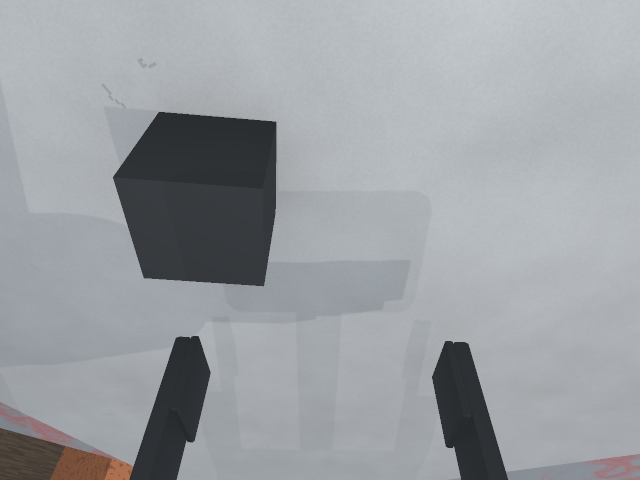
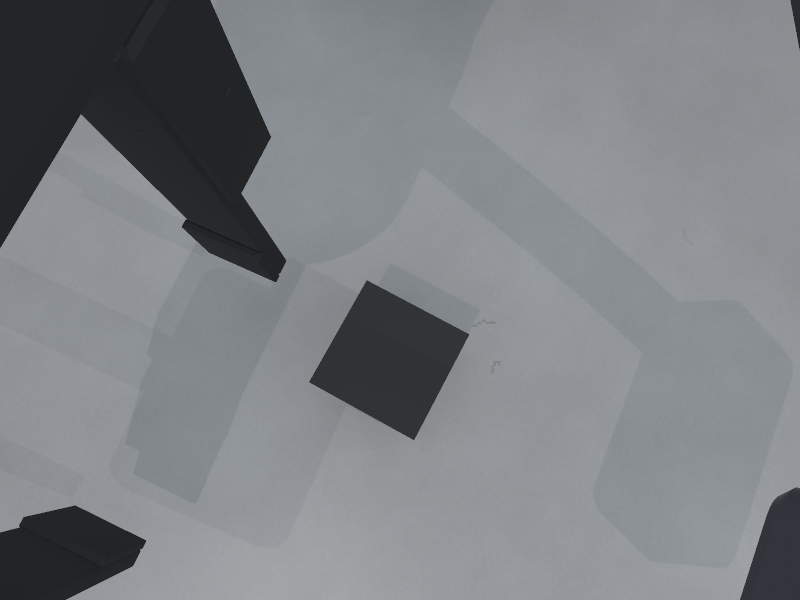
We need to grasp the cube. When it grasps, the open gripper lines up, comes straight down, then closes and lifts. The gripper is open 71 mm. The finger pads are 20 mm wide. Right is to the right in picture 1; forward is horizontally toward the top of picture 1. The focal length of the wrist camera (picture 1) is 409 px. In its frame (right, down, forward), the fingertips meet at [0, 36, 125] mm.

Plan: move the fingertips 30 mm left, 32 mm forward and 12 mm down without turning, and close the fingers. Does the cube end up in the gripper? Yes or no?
Yes

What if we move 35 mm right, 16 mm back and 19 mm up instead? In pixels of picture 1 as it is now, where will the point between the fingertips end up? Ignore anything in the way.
[436, 444]

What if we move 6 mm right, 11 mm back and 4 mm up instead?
[339, 387]

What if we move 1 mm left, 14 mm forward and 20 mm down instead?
[319, 277]

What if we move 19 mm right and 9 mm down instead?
[380, 333]

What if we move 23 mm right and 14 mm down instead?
[391, 321]

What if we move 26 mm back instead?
[321, 397]

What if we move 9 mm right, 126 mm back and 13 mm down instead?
[337, 465]
